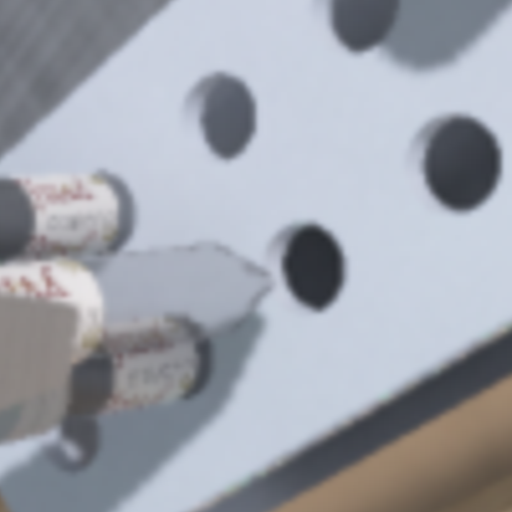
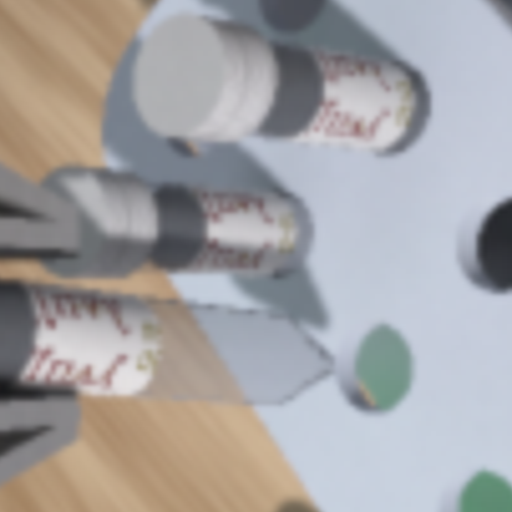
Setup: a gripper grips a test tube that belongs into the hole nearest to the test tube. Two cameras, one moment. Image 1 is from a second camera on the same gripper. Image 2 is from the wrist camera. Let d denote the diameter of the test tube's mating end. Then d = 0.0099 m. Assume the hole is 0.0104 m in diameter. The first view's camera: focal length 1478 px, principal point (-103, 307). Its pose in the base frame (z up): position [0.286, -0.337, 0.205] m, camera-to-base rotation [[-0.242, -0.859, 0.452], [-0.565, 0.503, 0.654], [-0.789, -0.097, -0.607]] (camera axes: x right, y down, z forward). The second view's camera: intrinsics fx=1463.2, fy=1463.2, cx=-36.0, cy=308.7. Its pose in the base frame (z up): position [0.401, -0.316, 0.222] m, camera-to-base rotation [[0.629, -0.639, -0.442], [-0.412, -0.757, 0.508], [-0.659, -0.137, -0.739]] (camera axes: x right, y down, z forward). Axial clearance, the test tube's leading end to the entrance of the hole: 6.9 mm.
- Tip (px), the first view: (265, 282)
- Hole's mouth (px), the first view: (303, 268)
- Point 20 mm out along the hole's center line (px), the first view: (198, 280)
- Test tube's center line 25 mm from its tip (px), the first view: (105, 305)
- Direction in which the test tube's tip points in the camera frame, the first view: [0.78, -0.10, 0.62]
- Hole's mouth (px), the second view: (373, 367)
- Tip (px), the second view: (326, 364)
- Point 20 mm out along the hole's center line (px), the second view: (257, 371)
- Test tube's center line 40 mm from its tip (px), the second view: (49, 337)
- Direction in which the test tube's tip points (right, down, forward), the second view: [0.79, 0.09, 0.60]
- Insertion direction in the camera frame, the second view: [0.77, 0.00, 0.63]
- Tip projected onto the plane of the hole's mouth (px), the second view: (364, 363)
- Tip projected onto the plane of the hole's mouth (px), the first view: (299, 277)
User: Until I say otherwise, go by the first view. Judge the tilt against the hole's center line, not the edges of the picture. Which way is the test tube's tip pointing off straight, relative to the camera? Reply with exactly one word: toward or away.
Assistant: toward
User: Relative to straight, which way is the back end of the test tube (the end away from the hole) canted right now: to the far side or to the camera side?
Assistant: Far side
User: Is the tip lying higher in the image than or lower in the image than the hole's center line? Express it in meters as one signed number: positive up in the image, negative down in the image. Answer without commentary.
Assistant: -0.0010
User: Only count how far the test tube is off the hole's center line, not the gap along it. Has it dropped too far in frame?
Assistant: Yes
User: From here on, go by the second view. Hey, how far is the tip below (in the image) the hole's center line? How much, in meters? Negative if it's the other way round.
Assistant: -0.0005
